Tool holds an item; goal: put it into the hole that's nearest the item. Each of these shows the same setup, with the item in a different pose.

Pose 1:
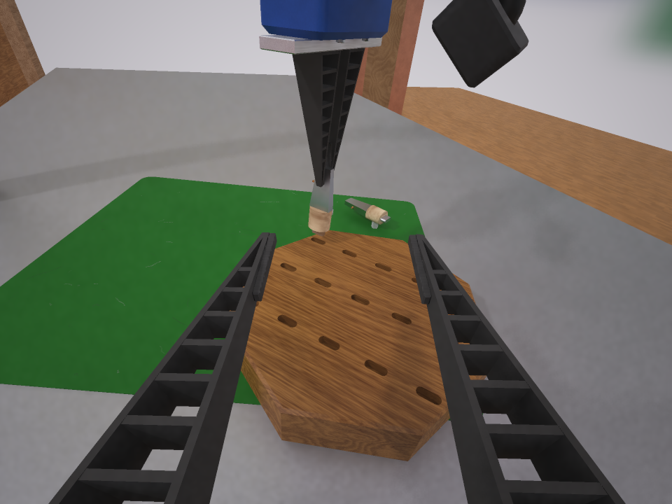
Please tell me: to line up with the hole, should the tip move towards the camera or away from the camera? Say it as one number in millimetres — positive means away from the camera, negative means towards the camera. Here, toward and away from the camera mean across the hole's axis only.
3.1
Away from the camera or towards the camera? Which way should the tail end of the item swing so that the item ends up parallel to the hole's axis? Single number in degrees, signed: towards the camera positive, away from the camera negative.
2
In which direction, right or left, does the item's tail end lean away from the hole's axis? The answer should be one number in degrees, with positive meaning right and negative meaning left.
2
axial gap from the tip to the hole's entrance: 10.3 mm

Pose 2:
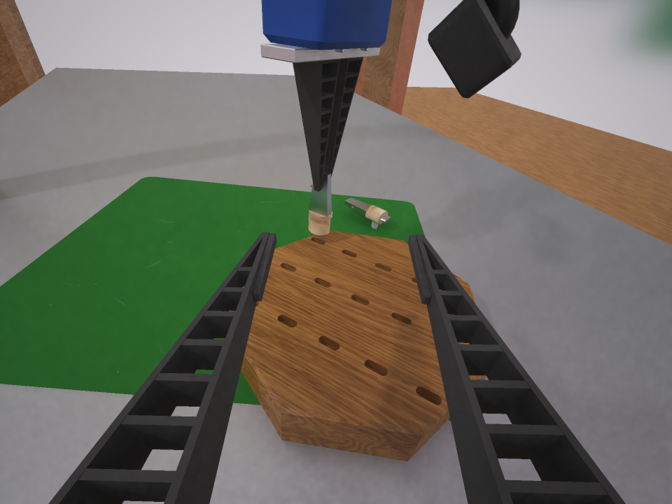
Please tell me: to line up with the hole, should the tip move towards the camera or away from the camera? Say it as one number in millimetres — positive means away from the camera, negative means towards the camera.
0.0
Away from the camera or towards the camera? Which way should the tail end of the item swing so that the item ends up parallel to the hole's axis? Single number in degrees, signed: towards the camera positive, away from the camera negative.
0
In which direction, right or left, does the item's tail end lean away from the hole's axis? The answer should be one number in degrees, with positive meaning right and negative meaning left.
0
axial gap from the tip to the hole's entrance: 5.3 mm
